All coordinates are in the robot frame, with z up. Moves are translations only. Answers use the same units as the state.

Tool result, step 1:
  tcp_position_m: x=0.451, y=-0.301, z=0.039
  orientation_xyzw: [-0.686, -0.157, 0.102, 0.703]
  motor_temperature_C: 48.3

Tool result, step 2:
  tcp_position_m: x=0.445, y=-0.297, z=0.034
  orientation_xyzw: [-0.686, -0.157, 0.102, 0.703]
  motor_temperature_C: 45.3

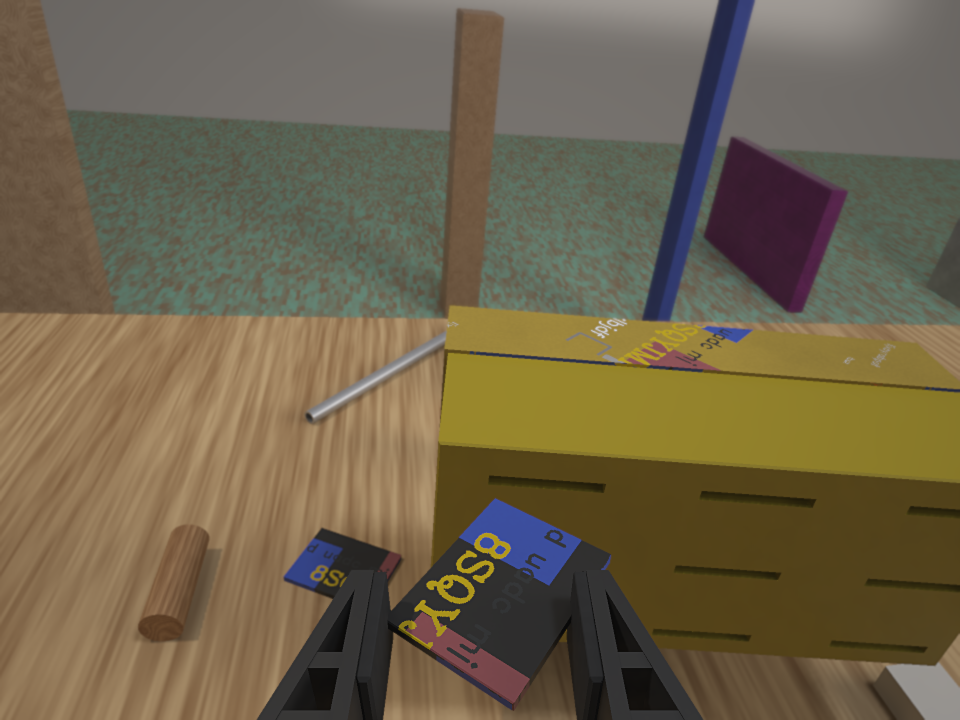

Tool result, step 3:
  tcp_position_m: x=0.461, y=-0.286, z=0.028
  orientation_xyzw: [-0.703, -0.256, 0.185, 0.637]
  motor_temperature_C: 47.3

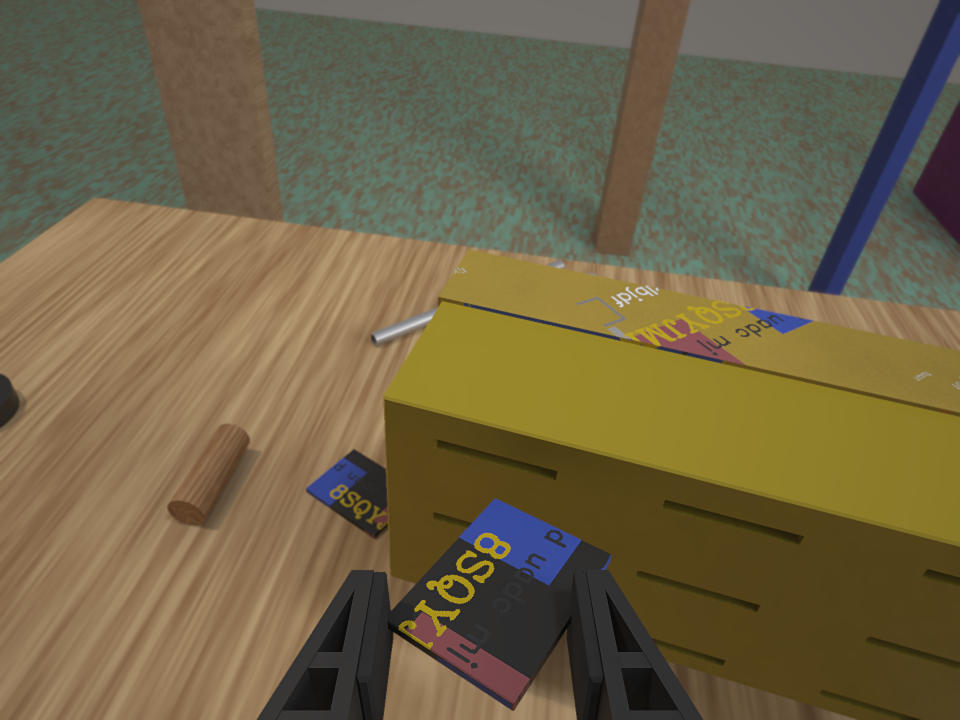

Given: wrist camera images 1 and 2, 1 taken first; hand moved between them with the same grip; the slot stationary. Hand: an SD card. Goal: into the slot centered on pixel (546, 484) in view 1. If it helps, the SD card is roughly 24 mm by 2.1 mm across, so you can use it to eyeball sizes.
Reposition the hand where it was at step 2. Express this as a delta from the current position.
x=-0.016, y=-0.011, z=0.006

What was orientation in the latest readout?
[-0.703, -0.256, 0.185, 0.637]
